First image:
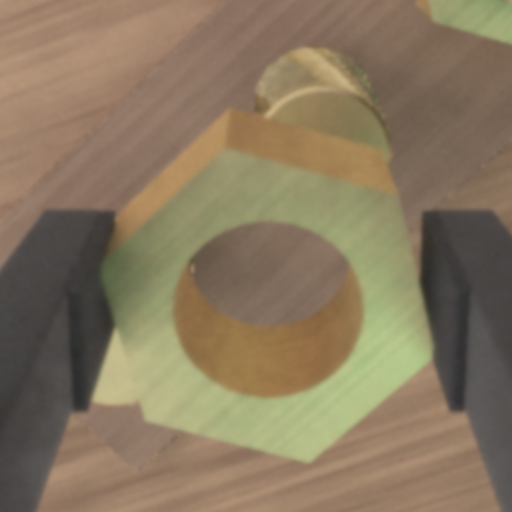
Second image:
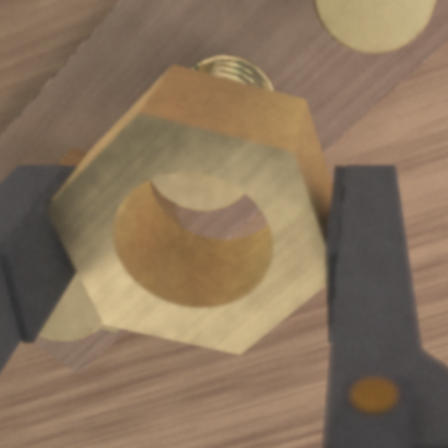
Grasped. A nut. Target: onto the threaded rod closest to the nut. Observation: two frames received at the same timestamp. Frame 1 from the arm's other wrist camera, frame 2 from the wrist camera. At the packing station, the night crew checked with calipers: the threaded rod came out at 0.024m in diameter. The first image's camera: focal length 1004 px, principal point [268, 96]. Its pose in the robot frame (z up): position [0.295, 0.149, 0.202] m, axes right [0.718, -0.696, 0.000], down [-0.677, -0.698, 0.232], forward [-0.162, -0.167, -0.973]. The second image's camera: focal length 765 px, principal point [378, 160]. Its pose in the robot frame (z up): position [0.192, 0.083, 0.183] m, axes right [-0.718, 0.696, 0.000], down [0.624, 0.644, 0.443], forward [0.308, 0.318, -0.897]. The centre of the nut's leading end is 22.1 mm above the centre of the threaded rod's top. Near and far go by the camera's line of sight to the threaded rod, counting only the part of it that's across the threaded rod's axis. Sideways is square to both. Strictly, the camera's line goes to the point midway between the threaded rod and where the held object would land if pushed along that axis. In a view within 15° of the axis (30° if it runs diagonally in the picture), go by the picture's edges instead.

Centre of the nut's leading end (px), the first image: [268, 250]
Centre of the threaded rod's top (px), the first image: [322, 154]
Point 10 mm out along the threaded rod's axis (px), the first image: [325, 173]
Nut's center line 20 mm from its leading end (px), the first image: [268, 310]
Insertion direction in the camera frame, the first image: [0.00, -0.23, 0.97]
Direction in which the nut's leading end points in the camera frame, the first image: [0.00, -0.23, 0.97]
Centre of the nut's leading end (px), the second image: [218, 180]
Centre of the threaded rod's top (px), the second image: [198, 164]
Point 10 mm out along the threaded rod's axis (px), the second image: [188, 187]
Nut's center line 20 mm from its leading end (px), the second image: [194, 242]
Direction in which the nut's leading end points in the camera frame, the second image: [0.00, -0.44, 0.90]
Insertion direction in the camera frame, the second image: [0.00, -0.44, 0.90]
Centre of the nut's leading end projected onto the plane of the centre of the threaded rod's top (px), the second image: [239, 129]
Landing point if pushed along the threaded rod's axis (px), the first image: [268, 199]

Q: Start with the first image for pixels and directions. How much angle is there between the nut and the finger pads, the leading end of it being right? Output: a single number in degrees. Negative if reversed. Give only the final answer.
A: 0

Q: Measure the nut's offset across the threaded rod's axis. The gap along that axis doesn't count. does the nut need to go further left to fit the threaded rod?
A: no

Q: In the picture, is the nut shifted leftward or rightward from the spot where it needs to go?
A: It's shifted leftward.

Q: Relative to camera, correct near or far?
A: Near

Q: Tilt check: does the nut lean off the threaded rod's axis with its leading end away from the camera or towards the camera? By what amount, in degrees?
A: 0°

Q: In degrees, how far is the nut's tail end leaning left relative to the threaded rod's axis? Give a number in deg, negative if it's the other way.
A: 0

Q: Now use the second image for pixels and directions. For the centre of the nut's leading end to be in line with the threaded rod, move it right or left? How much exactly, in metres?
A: Left, 0.005 m

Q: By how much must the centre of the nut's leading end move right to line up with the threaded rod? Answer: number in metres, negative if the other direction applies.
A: -0.005

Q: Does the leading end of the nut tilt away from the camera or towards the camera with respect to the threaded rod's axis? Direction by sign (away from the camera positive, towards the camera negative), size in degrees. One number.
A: 0
